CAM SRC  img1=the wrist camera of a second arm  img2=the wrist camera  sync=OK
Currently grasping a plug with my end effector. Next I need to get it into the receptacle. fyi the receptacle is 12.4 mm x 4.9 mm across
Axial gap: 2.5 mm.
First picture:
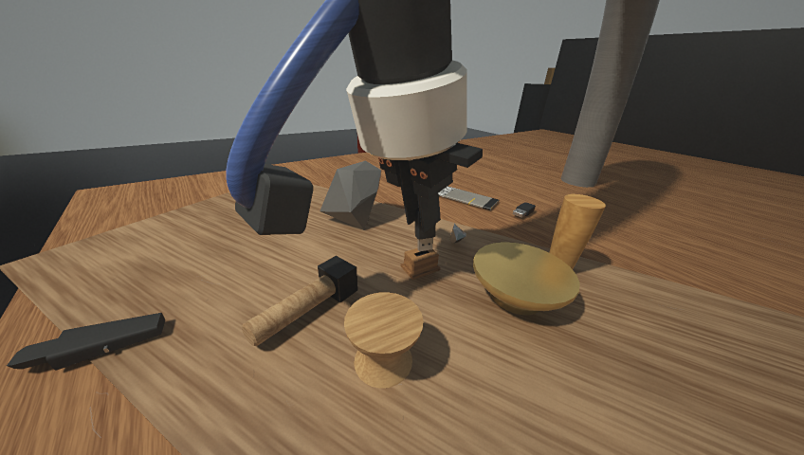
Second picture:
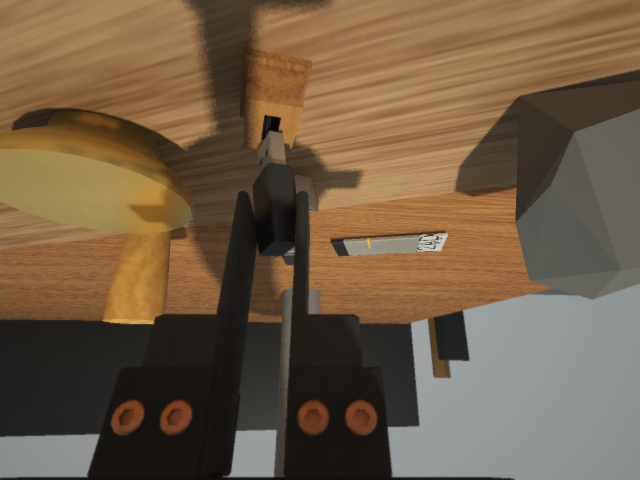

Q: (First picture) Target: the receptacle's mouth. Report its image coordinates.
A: (421, 253)
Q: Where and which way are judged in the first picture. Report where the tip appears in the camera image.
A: (425, 249)
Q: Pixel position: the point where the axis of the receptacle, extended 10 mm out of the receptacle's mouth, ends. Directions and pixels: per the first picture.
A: (422, 242)
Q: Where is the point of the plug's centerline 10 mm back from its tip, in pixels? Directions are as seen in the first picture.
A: (425, 238)
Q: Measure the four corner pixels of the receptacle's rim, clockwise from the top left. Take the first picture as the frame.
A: (413, 253), (426, 249), (429, 252), (416, 256)
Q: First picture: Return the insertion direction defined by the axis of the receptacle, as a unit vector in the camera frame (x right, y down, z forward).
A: [-0.05, 0.87, 0.48]
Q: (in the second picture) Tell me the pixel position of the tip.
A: (269, 142)
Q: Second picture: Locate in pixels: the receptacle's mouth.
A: (270, 129)
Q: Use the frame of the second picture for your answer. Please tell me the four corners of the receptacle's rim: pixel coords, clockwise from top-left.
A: (264, 114), (281, 117), (276, 141), (260, 139)
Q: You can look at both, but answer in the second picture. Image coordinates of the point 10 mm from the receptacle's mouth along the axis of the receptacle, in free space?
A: (269, 157)
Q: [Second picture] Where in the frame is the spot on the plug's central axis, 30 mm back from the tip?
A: (276, 231)
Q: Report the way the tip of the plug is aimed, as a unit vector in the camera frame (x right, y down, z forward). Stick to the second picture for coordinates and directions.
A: [-0.12, -0.94, 0.31]
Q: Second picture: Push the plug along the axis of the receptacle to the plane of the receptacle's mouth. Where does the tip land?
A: (269, 135)
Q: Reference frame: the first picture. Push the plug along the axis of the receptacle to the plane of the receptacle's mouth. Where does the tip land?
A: (425, 252)
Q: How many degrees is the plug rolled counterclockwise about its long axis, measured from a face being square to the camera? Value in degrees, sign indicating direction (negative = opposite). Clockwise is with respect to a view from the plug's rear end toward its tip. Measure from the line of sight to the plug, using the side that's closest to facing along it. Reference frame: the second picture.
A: -23
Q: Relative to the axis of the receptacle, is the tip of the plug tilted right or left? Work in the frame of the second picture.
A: left
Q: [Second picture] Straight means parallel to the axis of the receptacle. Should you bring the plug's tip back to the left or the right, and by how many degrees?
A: The right, 7°
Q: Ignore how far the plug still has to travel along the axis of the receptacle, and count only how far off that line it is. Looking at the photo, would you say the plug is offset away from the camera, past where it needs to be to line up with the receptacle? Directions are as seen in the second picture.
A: Yes
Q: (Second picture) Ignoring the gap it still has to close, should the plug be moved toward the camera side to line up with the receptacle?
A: Yes
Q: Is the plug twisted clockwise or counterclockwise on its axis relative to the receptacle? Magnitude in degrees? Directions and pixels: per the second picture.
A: clockwise, 15 degrees
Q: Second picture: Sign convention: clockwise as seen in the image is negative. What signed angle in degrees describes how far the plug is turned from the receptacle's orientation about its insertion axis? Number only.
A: -15
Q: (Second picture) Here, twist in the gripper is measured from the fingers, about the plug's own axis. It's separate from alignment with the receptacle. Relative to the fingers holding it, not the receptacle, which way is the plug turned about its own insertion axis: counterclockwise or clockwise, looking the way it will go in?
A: Clockwise
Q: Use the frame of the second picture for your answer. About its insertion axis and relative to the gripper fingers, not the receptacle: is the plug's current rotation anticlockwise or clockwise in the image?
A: clockwise
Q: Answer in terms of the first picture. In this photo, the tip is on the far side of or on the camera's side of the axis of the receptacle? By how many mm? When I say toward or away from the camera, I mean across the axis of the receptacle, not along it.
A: far side, 2.2 mm
